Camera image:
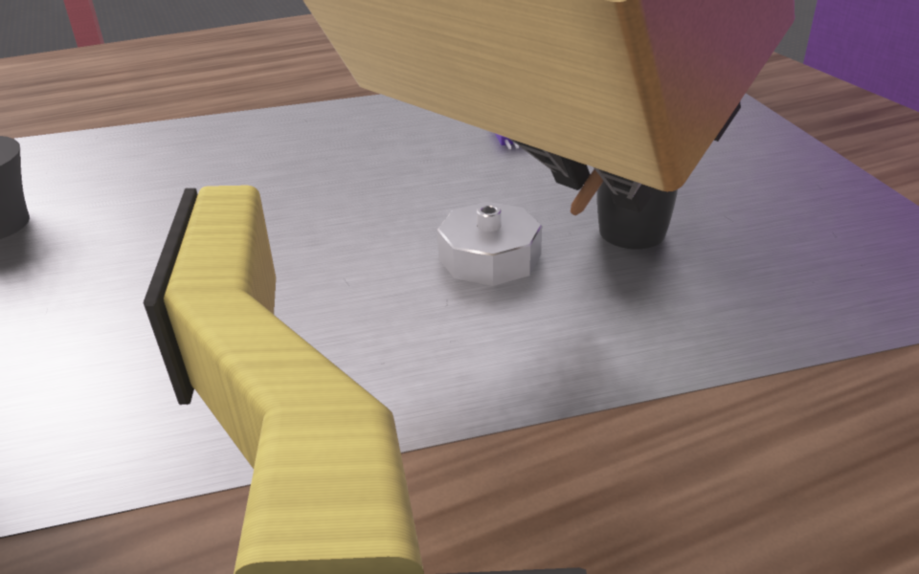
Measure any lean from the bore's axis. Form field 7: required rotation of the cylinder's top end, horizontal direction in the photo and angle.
Left, 21°
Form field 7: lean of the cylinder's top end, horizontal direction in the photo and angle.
Right, 21°
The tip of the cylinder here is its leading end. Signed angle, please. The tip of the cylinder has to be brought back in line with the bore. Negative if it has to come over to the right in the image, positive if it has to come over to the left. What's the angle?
-21°
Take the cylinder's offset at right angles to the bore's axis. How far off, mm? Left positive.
-29.1 mm
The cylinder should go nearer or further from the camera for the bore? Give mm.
Further, 14.8 mm.
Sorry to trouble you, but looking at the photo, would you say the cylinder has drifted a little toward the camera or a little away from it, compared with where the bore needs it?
toward
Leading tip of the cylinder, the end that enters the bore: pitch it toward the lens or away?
Toward the lens
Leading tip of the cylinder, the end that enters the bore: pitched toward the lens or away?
Away
